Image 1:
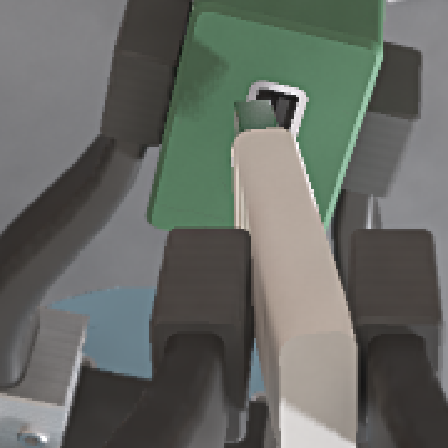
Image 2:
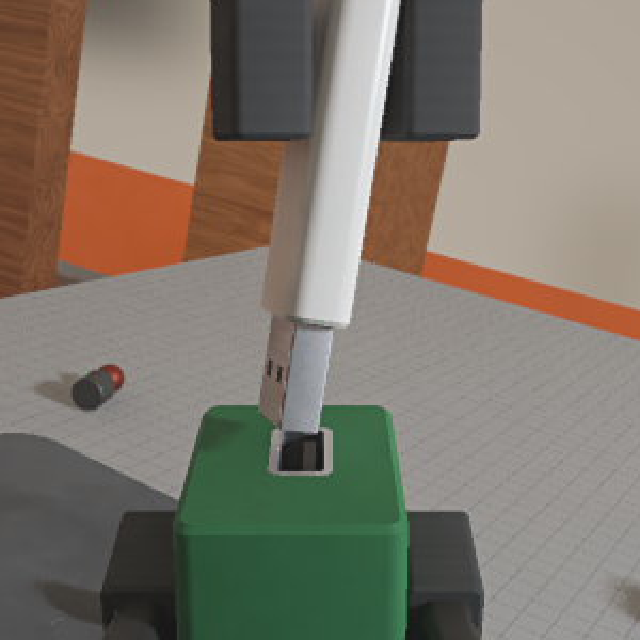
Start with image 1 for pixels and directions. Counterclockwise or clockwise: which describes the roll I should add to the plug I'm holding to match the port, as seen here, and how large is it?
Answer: Clockwise, 13°.
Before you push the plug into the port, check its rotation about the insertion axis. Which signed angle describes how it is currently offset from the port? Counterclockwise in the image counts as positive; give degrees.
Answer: +13°
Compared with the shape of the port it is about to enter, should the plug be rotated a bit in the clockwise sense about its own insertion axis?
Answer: Yes
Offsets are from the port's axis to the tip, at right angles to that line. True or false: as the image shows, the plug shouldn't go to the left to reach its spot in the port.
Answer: True
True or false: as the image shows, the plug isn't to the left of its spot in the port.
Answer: False
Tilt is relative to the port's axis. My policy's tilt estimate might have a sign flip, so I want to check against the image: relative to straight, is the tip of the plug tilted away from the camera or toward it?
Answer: The tip is tilted away from the camera.
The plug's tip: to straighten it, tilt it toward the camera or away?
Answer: Toward, by 11°.
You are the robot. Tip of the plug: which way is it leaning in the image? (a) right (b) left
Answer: b
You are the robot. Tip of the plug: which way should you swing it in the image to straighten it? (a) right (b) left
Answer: a
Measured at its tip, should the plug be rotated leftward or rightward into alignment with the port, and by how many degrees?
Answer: Rightward, 10°
